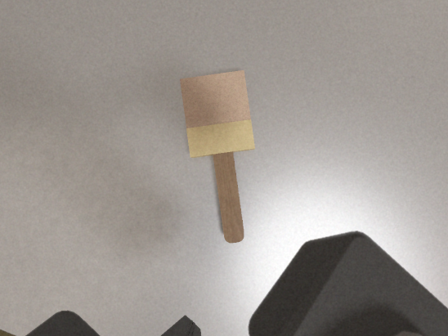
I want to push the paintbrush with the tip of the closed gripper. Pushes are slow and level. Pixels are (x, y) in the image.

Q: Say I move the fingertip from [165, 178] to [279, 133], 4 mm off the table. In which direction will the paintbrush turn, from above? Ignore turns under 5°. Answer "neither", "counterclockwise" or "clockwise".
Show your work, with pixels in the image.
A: In the image, it goes mostly right.
The center of mass is at [221, 141].
The push's line passes below the center of mass.
Pushing right, below the center of mass, turns it counterclockwise.
Answer: counterclockwise
